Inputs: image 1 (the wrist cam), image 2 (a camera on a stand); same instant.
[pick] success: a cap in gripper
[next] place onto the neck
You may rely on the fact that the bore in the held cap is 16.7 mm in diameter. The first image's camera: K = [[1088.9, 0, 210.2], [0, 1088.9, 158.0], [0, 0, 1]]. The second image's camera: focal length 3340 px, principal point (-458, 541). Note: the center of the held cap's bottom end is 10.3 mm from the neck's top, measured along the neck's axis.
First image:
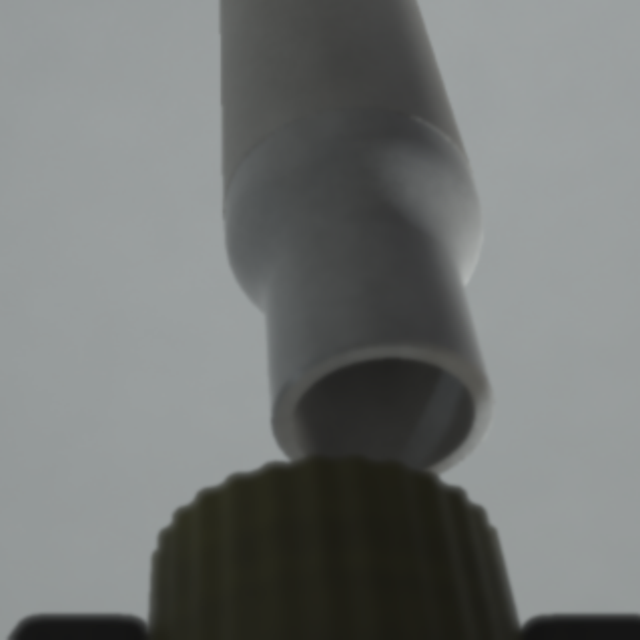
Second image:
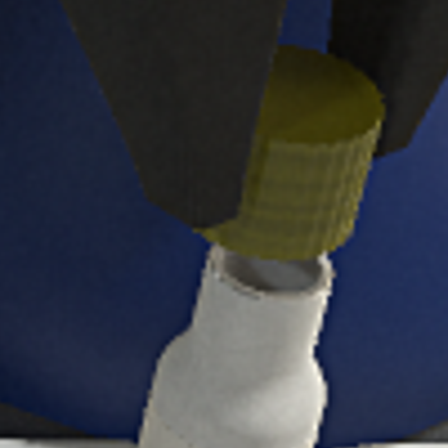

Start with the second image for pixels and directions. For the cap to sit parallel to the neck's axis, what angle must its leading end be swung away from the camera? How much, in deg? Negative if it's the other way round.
0
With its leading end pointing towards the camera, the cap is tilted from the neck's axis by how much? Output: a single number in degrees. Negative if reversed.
0
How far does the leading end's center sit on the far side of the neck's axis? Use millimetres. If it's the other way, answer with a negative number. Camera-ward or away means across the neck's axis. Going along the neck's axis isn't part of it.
-4
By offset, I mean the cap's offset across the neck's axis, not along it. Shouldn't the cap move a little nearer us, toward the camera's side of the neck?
No
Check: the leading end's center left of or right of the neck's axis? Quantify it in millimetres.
2 mm left
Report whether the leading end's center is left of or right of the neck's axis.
left
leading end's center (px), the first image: (324, 566)
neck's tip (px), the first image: (383, 421)
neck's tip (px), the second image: (271, 263)
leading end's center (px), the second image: (264, 208)
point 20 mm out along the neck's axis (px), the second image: (306, 125)
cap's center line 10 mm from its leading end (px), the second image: (282, 138)
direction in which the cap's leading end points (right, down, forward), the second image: [-0.06, 0.74, 0.67]
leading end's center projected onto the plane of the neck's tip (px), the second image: (247, 278)
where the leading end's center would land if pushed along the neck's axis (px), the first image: (311, 429)
